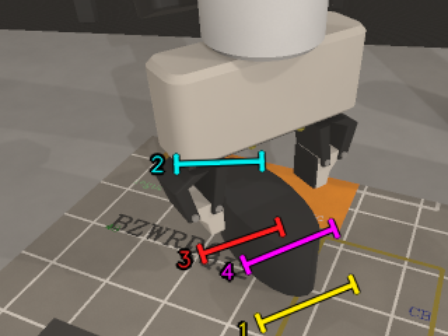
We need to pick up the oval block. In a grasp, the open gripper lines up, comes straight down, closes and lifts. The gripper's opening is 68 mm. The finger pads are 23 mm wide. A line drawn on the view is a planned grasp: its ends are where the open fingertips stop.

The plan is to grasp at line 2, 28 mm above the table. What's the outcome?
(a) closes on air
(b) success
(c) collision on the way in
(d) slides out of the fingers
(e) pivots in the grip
a
